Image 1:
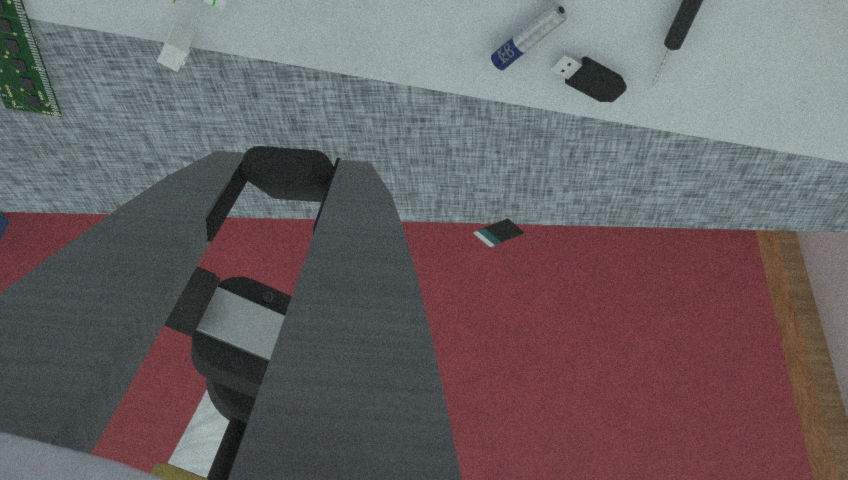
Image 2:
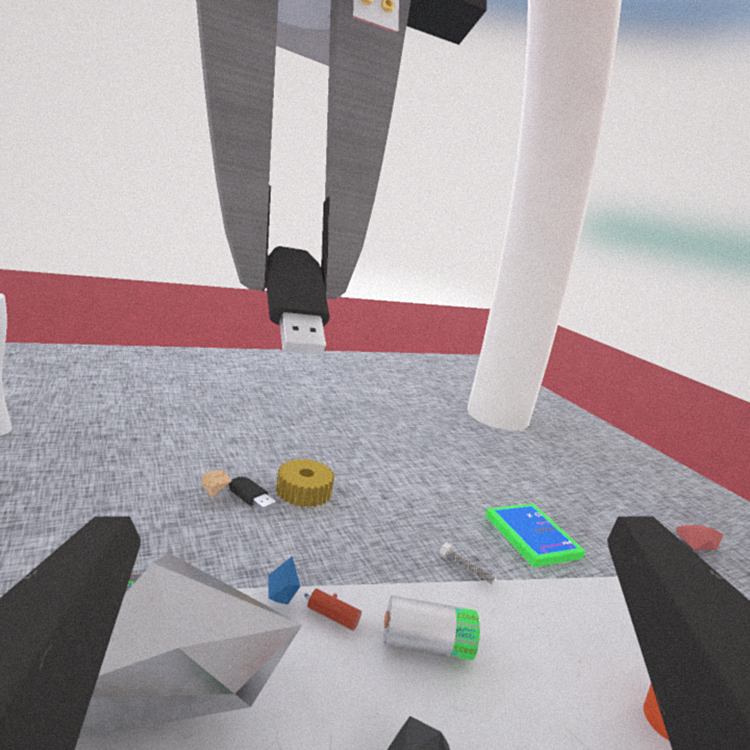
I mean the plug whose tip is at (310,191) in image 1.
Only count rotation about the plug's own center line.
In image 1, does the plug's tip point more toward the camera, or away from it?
Away
